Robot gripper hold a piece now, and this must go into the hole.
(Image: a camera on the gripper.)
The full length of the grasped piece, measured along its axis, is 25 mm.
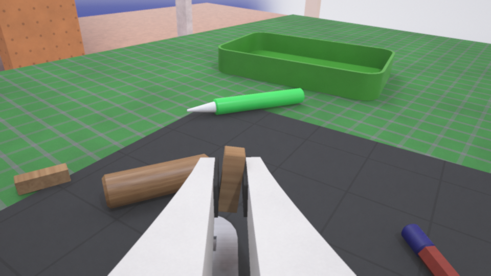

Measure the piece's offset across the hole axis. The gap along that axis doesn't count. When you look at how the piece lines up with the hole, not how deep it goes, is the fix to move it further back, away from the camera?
No
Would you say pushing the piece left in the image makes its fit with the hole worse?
No
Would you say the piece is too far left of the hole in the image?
No
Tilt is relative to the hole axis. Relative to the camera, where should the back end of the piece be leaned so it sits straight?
Toward the camera
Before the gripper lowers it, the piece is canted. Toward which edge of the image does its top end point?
Right
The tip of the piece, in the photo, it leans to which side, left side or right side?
left
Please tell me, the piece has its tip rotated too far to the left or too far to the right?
Too far to the left.
